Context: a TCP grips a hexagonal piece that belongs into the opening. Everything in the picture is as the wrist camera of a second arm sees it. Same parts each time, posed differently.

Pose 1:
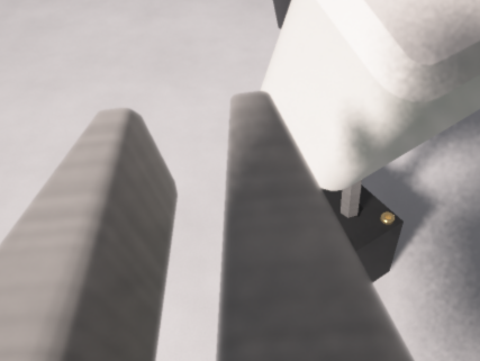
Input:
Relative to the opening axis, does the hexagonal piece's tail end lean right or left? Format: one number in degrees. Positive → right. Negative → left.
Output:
-2
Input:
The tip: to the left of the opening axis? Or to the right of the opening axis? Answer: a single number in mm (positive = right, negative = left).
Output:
-1.0

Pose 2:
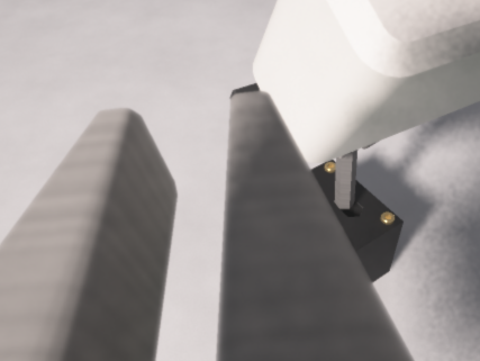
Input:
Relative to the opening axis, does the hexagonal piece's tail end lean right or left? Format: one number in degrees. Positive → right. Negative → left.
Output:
-4
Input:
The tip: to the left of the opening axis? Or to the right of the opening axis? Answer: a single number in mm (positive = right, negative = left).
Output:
-4.0

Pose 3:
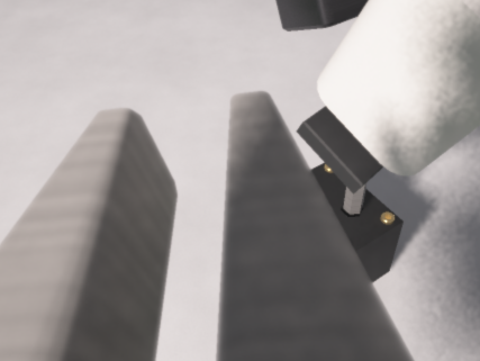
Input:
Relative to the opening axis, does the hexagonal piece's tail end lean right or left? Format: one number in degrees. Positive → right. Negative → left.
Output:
0
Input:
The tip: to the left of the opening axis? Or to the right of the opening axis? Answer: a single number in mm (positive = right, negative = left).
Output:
0.4

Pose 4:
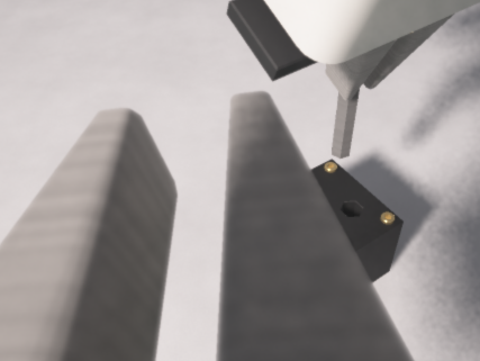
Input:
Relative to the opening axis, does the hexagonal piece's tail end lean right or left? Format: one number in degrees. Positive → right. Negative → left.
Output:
1
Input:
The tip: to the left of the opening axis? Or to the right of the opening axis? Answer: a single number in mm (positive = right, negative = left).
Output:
-9.2

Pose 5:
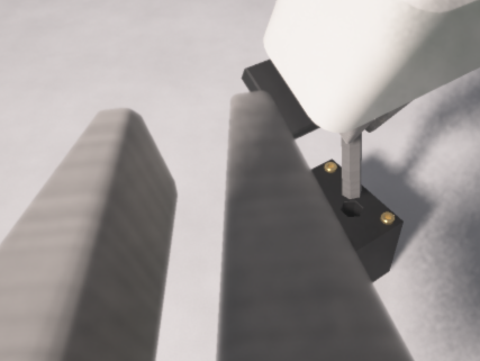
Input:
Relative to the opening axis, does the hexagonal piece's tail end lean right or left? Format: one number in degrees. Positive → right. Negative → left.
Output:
-7
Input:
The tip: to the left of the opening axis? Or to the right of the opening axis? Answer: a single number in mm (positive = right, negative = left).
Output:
-1.3

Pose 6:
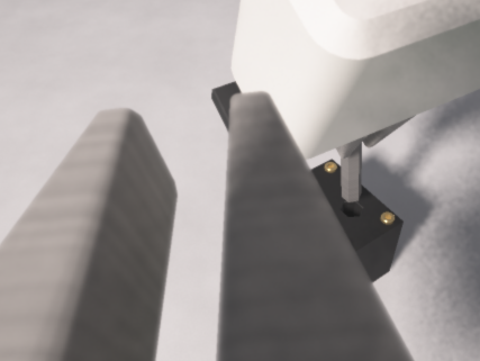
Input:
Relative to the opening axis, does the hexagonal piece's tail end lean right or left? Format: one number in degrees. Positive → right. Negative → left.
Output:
-6
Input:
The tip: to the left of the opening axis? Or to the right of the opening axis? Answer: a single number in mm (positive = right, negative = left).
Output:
-1.3

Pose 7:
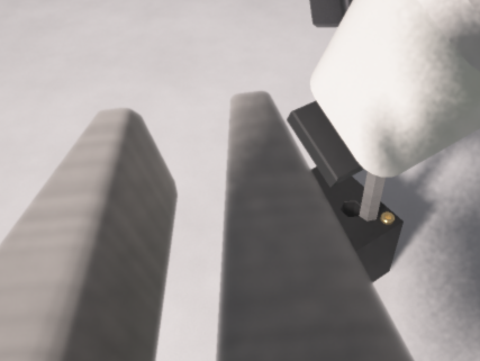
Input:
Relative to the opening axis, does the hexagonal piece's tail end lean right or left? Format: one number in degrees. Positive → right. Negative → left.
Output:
0
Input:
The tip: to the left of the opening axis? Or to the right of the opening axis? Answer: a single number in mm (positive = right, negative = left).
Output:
8.3
